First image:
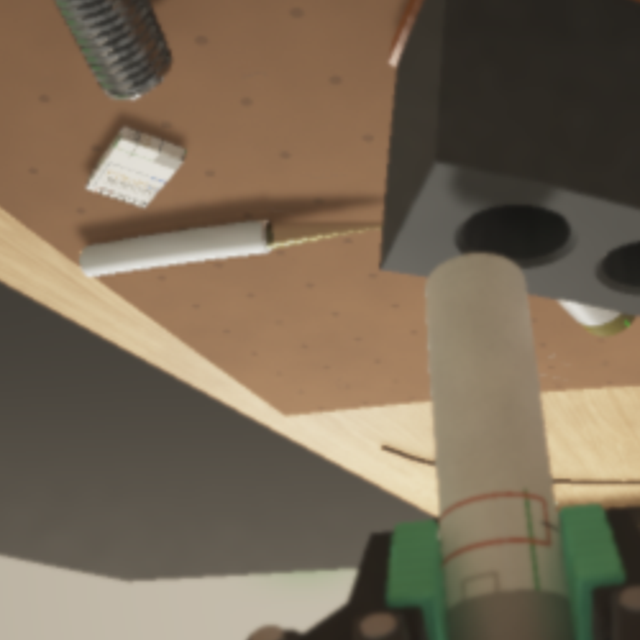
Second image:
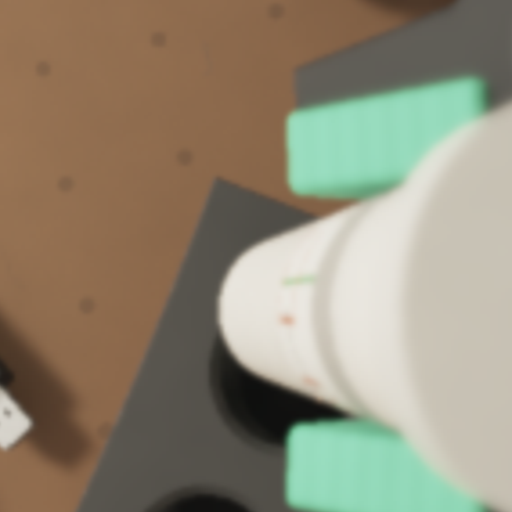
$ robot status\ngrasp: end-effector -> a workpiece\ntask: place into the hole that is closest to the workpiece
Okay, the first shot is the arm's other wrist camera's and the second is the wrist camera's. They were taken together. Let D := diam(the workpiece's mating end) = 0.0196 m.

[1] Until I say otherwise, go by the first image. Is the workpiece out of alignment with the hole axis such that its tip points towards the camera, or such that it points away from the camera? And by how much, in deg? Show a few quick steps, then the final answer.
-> If it were straight, the workpiece would be seen about 61° from end-on
It's seen about 49° from end-on
Its back end leans 61 - 49 = 12° towards the camera, so its tip points away from the camera
Final answer: away, 12 degrees
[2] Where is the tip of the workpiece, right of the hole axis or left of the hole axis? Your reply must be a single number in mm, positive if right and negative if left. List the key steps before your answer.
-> Tip at (475, 283), hole at (516, 238)
Gap along the axis ≈ 10.3 mm
Pushed straight in, it lands at (475, 239)
Its miss has a component of 40.7 px left
Scale that way ≈ 4.99 px/mm
Offset = 40.7 / 4.99 = 8.2 mm
Final answer: -8.2
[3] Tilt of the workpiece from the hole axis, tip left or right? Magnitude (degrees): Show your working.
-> Tip at (475, 283)
50 mm back along its center line: (497, 514)
If it were straight, that would be at (474, 535)
The difference has a component of 24.7 px right
At about 5.86 px/mm, that's 24.7 / 5.86 = 4.2 mm
Its back end leans asin(4.2 / 50) = 5° that way, so its tip points left
Final answer: left, 5 degrees
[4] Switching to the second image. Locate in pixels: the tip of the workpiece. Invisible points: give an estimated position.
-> (288, 310)
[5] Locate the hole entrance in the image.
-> (290, 372)
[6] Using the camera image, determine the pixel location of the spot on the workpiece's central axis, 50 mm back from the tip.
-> (374, 310)
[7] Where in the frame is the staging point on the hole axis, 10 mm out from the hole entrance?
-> (287, 369)
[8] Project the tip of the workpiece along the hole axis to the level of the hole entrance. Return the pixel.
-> (290, 316)
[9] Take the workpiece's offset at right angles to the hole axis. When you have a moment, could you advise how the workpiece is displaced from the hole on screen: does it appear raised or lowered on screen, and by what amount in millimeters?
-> Raised, 8.1 mm
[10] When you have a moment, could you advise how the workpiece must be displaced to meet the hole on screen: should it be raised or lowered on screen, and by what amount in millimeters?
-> Lowered, 8.1 mm
